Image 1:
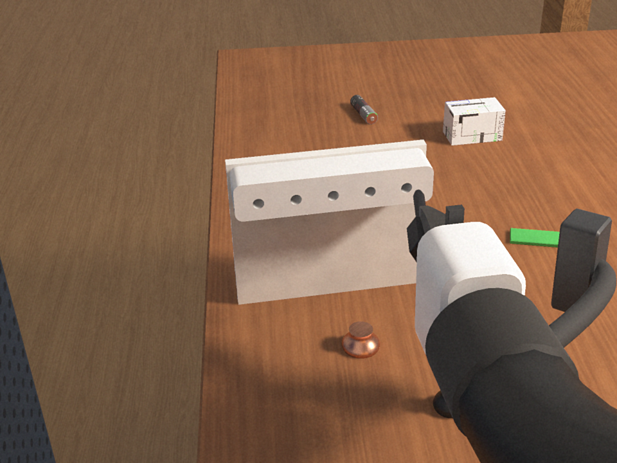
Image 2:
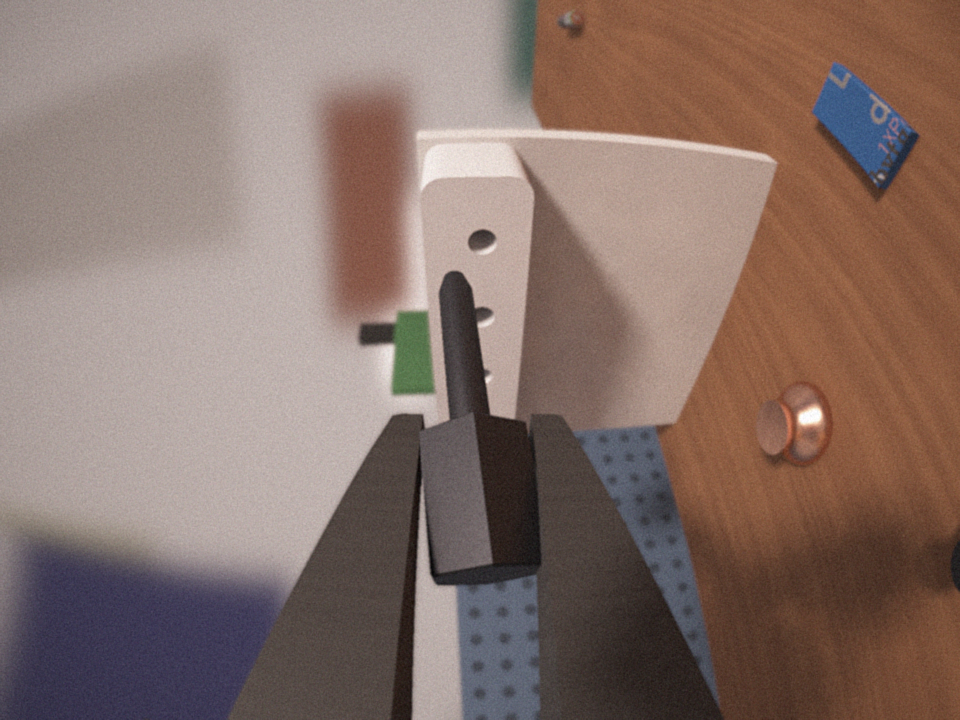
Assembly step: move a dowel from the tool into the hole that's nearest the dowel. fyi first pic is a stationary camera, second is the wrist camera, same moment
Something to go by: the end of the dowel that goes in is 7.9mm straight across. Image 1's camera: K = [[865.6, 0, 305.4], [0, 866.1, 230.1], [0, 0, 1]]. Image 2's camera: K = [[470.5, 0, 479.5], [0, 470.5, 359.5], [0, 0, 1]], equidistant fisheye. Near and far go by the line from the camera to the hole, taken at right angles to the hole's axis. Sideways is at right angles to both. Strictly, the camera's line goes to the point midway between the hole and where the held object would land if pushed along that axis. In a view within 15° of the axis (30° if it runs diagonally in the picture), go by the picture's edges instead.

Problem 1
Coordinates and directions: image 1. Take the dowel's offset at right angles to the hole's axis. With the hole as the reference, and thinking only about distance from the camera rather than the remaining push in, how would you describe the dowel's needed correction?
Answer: Further from the camera

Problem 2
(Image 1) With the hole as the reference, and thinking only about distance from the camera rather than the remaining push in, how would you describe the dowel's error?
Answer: Closer to the camera than the target

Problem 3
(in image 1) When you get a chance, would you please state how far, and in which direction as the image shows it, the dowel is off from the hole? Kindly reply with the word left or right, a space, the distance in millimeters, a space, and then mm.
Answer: right 5.7 mm

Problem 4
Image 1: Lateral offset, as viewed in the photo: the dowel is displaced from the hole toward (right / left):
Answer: Right
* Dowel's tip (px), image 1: (418, 192)
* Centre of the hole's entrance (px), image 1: (406, 187)
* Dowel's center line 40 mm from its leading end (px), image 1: (423, 226)
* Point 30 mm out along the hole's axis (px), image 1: (417, 209)
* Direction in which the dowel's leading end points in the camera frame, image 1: [0.03, -0.60, 0.80]
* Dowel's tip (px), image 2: (454, 278)
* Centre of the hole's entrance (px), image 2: (482, 241)
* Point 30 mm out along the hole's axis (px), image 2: (490, 309)
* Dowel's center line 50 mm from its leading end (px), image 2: (477, 482)
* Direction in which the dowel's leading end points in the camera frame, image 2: [-0.11, -0.82, 0.56]
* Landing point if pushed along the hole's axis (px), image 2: (452, 234)
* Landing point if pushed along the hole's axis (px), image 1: (410, 177)

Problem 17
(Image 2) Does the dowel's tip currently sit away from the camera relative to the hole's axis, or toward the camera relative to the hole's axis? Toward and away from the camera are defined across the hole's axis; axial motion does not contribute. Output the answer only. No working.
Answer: Toward

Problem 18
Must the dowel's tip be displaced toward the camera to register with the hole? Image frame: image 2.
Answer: No
